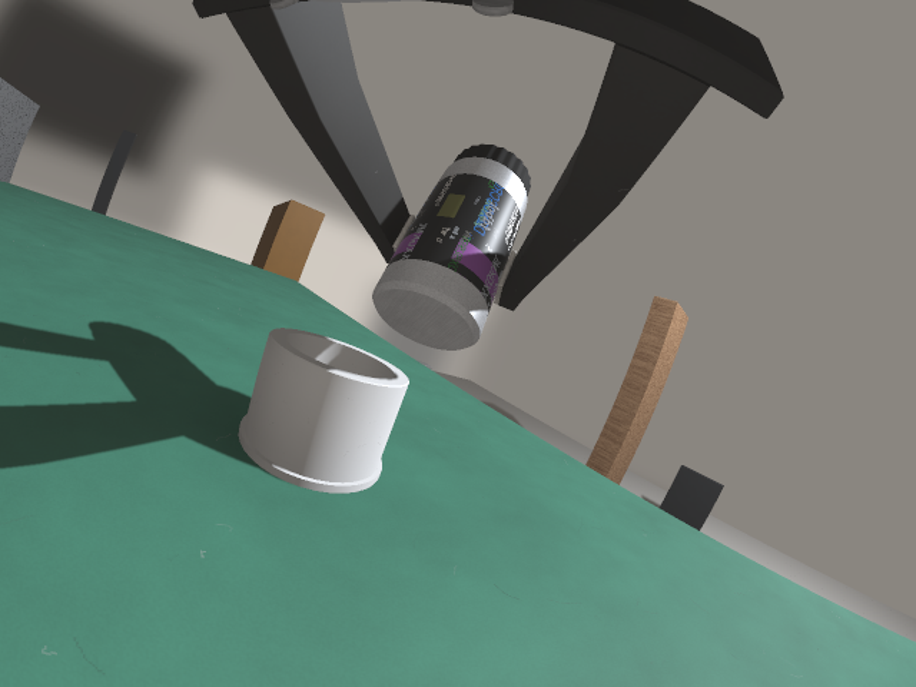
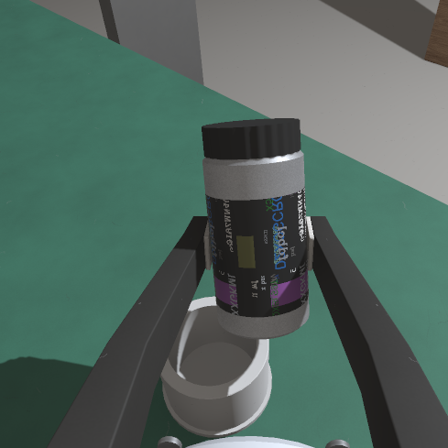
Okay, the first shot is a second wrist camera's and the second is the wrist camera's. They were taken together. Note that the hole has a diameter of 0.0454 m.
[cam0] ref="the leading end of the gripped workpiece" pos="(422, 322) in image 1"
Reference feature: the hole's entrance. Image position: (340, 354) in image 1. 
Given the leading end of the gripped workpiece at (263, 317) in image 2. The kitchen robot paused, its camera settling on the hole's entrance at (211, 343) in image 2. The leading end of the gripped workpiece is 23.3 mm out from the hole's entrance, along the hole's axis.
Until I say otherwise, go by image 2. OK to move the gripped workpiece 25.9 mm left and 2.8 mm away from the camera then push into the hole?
No. Swing the gripped workpiece's top 29 deg towards the camera, pivoting on its bottom. Then make that move, and push it straight in.
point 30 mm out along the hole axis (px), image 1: (367, 281)
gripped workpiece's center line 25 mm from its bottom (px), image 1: (446, 270)
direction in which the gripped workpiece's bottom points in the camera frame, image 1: [-0.33, 0.84, -0.43]
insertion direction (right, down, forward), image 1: [-0.37, 0.93, 0.06]
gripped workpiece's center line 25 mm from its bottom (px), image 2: (260, 267)
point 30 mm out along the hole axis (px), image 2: (206, 309)
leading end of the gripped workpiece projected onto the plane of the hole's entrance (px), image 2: (263, 343)
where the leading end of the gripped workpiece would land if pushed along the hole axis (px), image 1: (399, 381)
